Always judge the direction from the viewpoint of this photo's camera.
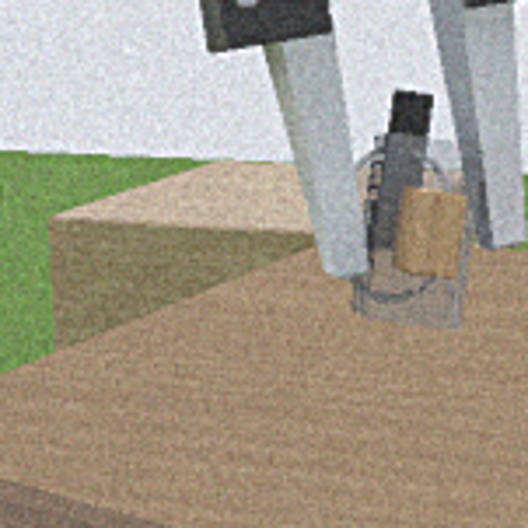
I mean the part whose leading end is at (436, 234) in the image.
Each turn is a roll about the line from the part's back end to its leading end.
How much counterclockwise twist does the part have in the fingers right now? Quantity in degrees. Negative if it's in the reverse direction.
-18
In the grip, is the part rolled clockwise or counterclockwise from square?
clockwise
